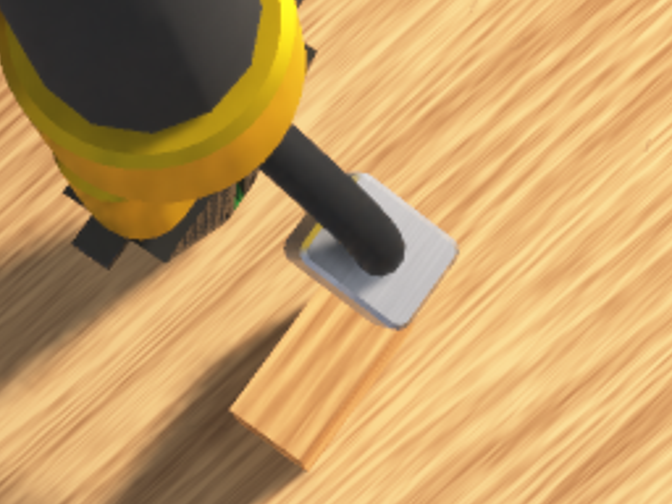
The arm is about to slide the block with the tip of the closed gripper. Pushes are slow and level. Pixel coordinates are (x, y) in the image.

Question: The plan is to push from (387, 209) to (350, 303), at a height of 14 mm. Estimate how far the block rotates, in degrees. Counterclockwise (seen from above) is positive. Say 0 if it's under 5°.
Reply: 0
